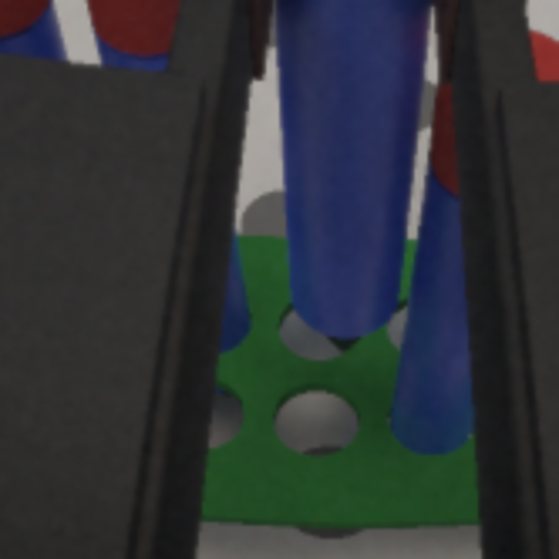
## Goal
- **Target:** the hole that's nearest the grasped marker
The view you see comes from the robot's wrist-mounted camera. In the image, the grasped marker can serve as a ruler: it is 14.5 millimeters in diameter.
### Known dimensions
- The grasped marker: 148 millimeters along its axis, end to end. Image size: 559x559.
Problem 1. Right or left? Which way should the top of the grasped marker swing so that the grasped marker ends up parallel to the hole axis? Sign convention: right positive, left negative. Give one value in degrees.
0

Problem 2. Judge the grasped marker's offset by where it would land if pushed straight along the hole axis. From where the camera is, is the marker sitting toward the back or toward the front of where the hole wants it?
back

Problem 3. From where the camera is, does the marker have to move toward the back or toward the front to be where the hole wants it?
front
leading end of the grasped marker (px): (343, 348)
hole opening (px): (316, 419)
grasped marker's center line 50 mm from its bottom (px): (348, 183)
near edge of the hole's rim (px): (316, 455)
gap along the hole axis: 31.3 mm
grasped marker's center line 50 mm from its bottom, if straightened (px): (348, 184)
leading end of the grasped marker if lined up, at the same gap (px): (314, 358)
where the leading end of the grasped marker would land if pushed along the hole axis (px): (342, 410)
